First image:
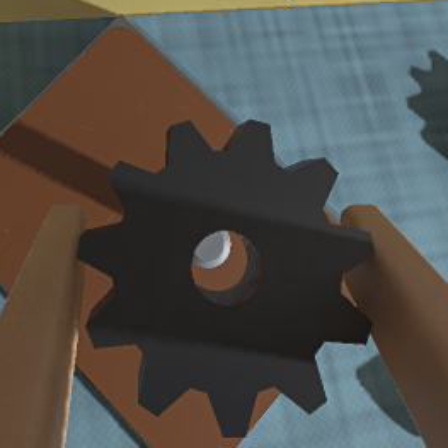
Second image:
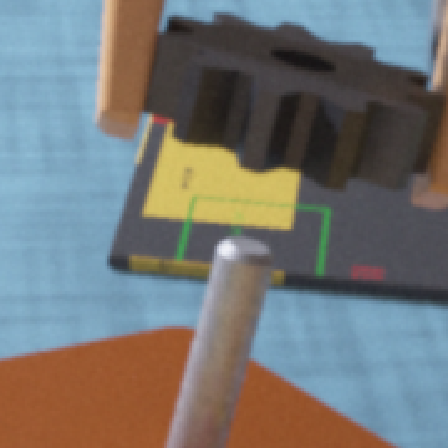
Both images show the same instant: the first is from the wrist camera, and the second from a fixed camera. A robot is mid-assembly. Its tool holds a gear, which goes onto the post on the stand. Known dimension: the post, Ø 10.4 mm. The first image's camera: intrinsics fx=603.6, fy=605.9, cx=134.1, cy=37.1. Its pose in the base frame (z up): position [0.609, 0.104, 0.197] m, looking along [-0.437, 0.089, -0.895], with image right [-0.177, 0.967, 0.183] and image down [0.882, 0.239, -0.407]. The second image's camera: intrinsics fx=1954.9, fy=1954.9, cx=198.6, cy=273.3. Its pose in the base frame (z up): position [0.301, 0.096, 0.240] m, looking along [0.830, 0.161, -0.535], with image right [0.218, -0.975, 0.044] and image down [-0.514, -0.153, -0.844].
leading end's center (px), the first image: (216, 257)
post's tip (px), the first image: (208, 244)
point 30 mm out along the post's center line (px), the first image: (228, 261)
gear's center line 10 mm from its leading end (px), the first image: (223, 264)
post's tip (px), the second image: (248, 246)
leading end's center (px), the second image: (283, 135)
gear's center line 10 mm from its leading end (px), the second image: (298, 80)
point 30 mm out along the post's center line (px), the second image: (291, 84)
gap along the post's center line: 20.8 mm
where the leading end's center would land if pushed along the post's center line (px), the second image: (254, 246)
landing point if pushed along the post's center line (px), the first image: (203, 246)
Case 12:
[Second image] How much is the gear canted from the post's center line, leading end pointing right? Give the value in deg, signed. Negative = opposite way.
0
